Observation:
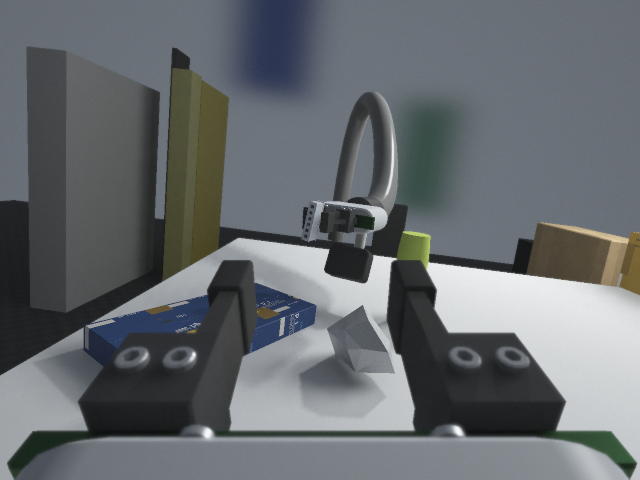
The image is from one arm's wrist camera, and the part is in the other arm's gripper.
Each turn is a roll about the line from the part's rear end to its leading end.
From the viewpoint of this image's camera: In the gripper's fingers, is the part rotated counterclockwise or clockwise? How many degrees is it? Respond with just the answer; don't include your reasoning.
clockwise, 8°
